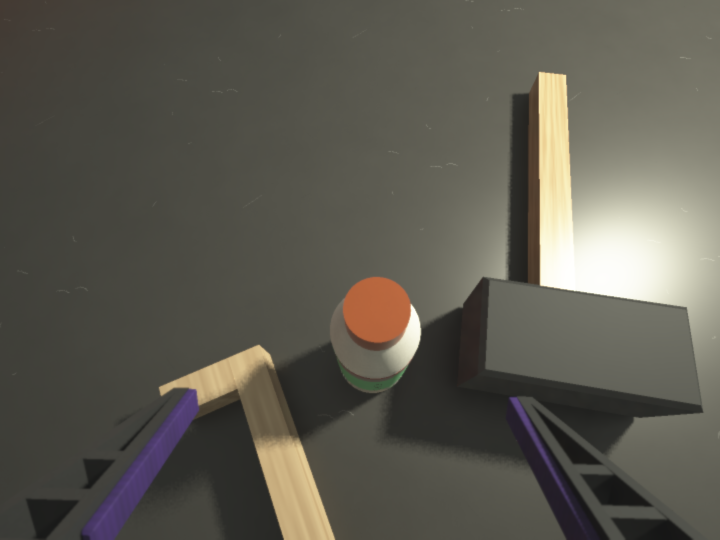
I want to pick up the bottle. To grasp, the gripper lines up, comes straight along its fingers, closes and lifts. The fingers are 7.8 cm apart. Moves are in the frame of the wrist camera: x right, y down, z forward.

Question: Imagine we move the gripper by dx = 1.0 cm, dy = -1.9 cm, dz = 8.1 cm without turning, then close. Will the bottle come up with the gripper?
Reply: Yes

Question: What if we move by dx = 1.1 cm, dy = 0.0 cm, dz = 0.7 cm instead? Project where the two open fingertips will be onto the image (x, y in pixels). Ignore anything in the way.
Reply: (248, 390) and (536, 398)

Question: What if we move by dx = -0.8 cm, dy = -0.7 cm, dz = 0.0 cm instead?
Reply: (168, 369) and (475, 377)
